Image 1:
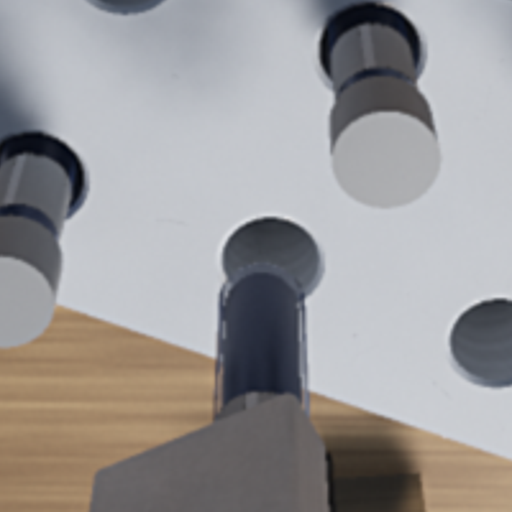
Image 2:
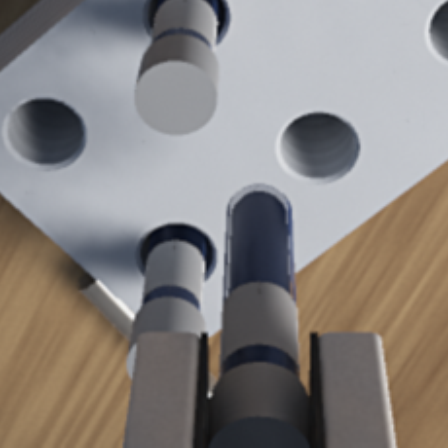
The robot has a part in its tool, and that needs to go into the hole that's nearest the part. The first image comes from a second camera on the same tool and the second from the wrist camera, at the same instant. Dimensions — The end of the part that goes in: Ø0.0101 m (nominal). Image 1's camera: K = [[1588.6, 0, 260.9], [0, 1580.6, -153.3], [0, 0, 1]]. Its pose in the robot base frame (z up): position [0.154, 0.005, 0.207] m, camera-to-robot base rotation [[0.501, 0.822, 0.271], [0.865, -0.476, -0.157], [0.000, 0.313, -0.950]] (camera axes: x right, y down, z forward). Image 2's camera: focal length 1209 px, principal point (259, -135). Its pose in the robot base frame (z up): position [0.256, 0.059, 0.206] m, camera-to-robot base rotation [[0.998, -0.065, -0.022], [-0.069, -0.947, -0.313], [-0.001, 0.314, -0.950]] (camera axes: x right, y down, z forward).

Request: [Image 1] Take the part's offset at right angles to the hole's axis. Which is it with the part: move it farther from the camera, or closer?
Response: Move it farther from the camera, 10.7 mm.
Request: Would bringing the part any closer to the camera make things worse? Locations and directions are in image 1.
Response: Yes
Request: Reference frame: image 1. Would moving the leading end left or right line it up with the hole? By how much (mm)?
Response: right, 1.1 mm
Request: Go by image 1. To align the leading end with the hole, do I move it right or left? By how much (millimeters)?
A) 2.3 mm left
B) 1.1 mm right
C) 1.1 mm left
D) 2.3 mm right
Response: B
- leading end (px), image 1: (261, 297)
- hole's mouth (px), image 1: (270, 262)
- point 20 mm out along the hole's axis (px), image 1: (271, 355)
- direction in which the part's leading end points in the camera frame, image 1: [0.00, -0.31, 0.95]
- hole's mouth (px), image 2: (317, 147)
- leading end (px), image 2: (259, 209)
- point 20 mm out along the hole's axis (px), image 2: (323, 215)
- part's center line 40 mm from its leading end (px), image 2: (259, 400)
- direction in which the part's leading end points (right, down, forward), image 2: [0.00, -0.31, 0.95]
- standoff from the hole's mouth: 23.6 mm
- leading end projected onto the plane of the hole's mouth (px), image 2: (259, 129)
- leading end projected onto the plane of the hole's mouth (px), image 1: (261, 192)
